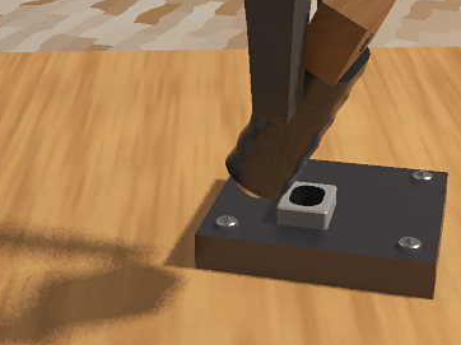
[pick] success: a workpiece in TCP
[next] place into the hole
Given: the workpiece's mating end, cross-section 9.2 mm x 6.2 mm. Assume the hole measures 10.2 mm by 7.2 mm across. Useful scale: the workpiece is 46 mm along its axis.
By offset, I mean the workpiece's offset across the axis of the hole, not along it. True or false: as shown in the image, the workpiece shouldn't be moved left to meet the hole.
True
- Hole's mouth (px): (307, 195)
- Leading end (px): (255, 182)
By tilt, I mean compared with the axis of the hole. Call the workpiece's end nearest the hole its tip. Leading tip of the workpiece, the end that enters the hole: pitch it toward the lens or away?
Toward the lens
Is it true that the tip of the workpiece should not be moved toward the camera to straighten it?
No
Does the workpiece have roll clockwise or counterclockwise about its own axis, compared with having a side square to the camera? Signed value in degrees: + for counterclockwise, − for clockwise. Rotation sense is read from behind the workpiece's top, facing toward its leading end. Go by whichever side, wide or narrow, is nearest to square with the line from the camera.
-6
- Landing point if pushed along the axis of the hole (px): (255, 243)
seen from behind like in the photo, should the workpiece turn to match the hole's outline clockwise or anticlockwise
anticlockwise
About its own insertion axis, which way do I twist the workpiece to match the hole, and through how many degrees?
Counterclockwise, through 10 degrees.
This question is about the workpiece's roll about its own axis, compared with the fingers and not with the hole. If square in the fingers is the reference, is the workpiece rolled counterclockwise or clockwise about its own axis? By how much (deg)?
2° counterclockwise
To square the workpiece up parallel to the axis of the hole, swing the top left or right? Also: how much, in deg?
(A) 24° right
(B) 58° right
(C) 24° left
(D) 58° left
C
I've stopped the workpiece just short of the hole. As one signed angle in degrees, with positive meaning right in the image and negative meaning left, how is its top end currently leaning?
24°
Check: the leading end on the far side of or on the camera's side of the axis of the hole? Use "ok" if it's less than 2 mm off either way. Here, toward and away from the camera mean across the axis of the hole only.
Camera's side
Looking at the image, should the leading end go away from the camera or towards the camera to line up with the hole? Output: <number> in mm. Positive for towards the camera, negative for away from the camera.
-22
